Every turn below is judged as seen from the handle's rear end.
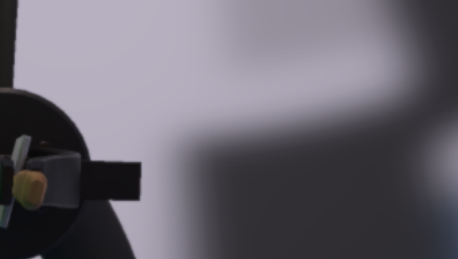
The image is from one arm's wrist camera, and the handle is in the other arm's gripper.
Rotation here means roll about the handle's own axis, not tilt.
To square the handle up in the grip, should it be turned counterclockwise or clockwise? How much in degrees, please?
12.0° clockwise
